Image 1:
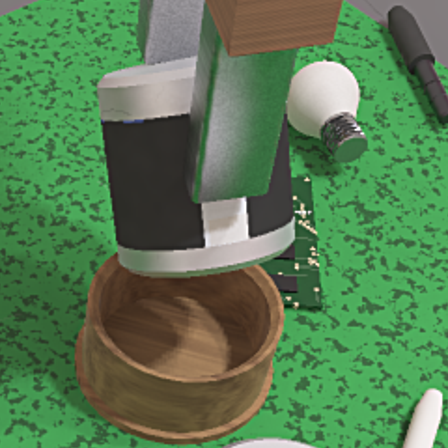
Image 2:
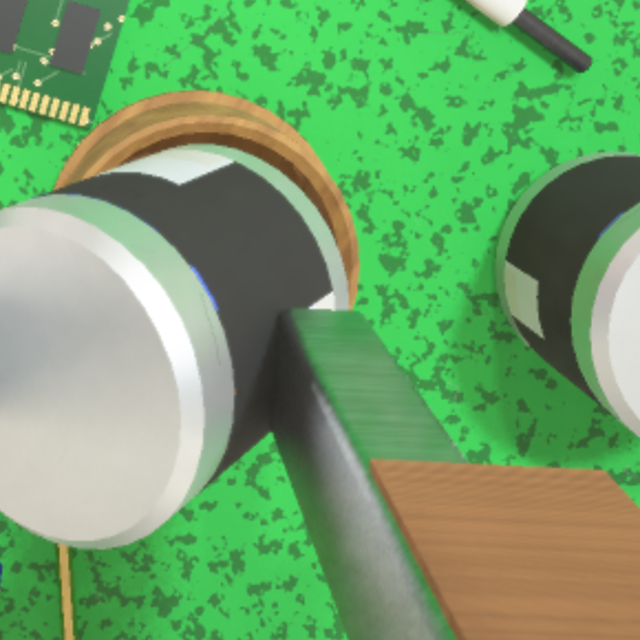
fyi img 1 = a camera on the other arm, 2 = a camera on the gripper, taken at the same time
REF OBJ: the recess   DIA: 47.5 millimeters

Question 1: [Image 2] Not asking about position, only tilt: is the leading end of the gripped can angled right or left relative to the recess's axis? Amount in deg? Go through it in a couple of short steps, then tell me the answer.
Leading end at (220, 280)
30 mm back along its center line: (119, 338)
If it were straight, that would be at (246, 334)
The difference has a component of 123.5 px left
At about 7.27 px/mm, that's 123.5 / 7.27 = 17.0 mm
Its rear end leans asin(17.0 / 30) = 35° that way, so its leading end points right
=> Right, 35°
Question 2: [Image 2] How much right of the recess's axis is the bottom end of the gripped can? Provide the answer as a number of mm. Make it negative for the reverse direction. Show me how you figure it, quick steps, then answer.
Leading end at (220, 280), recess at (206, 267)
Gap along the axis ≈ 19.1 mm
Pushed straight in, it lands at (207, 253)
Its miss has a component of 1.4 px right
Scale that way ≈ 5.69 px/mm
Offset = 1.4 / 5.69 = 0.2 mm
=> 0.2
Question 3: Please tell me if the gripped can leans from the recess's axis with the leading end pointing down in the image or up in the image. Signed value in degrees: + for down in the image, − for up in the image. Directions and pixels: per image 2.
-4
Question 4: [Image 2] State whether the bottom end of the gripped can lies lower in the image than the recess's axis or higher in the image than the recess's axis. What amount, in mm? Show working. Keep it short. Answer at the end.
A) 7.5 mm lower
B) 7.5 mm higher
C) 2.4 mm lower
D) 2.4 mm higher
Leading end at (220, 280), recess at (206, 267)
Gap along the axis ≈ 19.1 mm
Pushed straight in, it lands at (207, 253)
Its miss has a component of 13.6 px up in the image
Scale that way ≈ 5.61 px/mm
Offset = 13.6 / 5.61 = 2.4 mm
=> D
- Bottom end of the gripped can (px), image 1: (205, 255)
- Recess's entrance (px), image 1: (185, 305)
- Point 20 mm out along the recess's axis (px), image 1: (197, 253)
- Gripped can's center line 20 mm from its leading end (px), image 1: (198, 178)
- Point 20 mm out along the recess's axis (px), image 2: (219, 296)
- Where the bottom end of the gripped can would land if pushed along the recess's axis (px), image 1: (194, 304)
